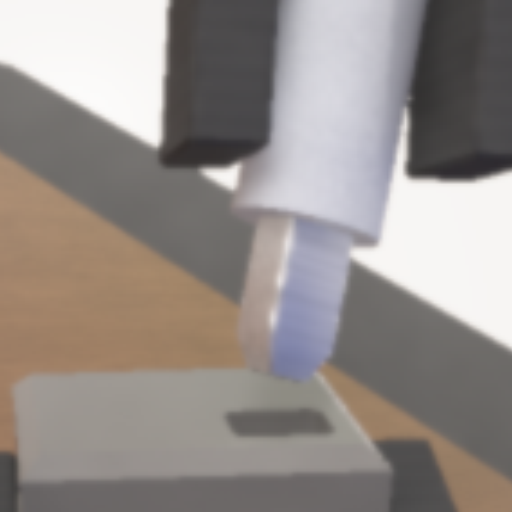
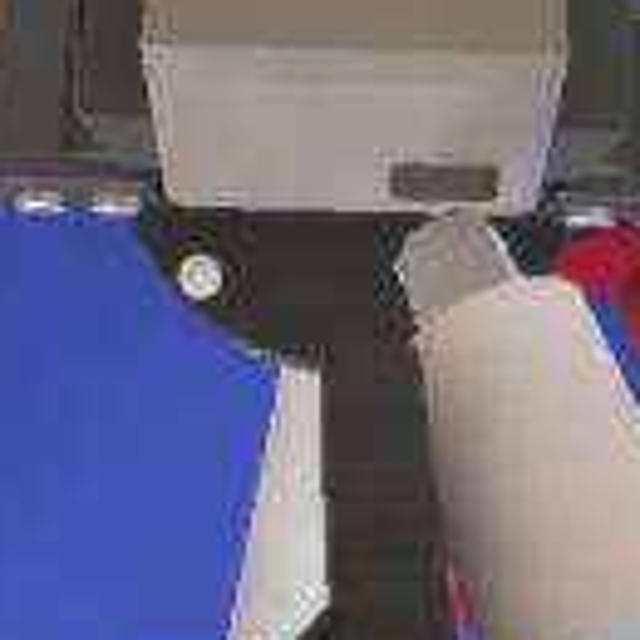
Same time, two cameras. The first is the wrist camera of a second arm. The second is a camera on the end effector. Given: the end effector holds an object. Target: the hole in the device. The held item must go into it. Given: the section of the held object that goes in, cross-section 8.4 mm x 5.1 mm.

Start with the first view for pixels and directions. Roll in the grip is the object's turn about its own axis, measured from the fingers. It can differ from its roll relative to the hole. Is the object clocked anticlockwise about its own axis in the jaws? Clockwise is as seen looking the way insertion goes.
Yes
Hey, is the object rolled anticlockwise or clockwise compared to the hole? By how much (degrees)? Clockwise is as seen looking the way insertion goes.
Anticlockwise, 30 deg
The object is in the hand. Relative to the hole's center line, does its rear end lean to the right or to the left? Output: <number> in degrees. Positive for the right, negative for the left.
7
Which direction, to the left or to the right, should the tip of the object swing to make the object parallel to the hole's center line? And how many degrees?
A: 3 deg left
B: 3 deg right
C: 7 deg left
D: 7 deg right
D
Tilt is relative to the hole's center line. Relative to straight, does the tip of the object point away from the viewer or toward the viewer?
toward
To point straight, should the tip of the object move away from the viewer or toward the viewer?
away
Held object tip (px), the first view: (277, 376)
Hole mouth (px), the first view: (278, 422)
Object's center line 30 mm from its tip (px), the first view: (337, 66)
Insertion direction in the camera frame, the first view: [0.03, 0.94, 0.34]
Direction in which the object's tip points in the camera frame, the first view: [-0.20, 0.98, -0.04]
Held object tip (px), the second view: (440, 231)
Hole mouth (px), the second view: (444, 183)
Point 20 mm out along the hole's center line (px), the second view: (445, 399)
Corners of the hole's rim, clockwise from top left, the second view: (389, 162), (503, 165), (497, 203), (387, 200)
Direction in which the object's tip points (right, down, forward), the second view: [-0.20, -0.58, 0.79]
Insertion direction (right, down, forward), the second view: [0.03, -0.85, 0.53]
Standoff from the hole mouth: 4.7 mm
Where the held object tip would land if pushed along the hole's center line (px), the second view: (440, 183)
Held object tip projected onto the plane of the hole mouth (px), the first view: (275, 422)
